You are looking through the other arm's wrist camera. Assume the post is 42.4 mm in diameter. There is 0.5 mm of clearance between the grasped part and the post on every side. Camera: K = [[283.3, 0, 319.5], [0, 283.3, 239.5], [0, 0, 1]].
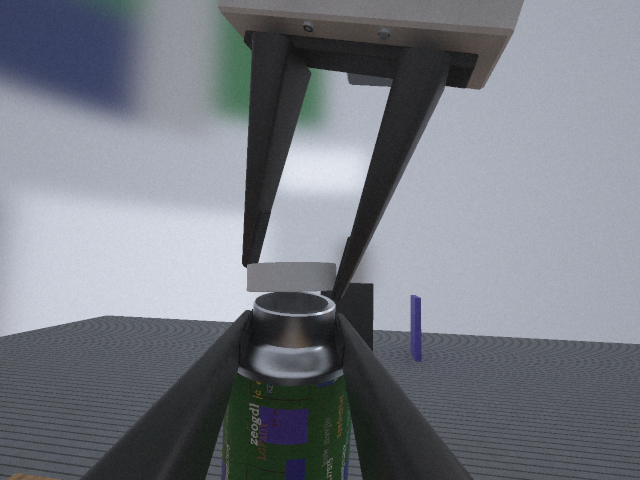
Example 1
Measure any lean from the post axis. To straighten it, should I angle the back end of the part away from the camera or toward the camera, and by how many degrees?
Toward the camera, 12 degrees
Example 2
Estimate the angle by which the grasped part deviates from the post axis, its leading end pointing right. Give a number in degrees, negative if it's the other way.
3
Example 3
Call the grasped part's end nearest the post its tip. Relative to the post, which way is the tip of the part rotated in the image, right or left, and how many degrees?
Right, 3 degrees
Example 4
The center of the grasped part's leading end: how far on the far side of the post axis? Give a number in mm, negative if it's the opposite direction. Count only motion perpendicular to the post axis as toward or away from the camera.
1.6
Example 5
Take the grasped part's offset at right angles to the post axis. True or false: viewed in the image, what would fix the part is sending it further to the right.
True
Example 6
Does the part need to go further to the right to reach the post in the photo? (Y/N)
Y
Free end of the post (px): (295, 301)
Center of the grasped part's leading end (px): (292, 290)
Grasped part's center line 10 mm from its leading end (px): (292, 271)
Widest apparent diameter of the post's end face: 79 px
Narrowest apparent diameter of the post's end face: 23 px
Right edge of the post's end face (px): (333, 302)
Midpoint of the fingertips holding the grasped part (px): (291, 281)
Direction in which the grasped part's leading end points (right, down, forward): [0.02, 0.99, -0.14]
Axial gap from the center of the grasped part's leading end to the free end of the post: 5.2 mm
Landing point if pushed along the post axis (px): (291, 300)
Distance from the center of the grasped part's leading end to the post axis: 2.3 mm
